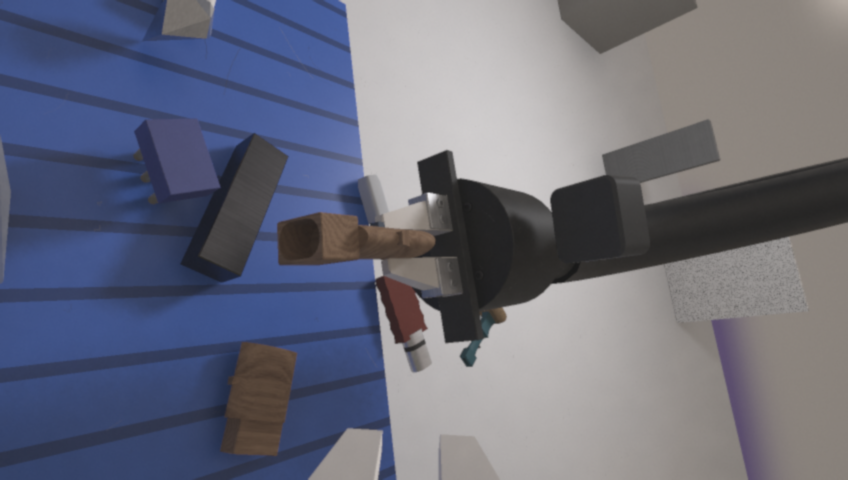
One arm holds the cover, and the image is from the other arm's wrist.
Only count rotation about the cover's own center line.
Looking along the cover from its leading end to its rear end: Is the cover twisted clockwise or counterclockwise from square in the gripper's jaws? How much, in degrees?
5 deg clockwise

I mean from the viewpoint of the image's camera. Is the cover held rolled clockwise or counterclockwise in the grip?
Clockwise
